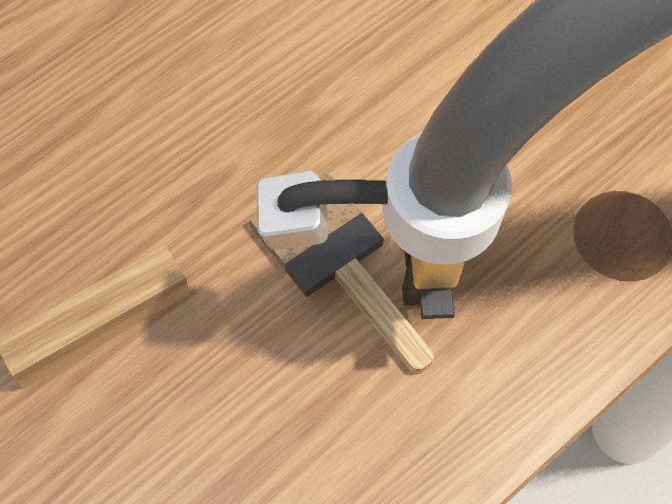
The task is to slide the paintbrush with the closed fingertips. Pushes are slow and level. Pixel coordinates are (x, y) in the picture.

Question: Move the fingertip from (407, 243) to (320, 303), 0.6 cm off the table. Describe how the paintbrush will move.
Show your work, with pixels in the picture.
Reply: In the picture, it goes mostly left.
The center of mass is at (337, 258).
The push's line passes below the center of mass.
Pushing left, below the center of mass, turns it clockwise.
Answer: It slides, and turns clockwise by about 40° (seen from above).
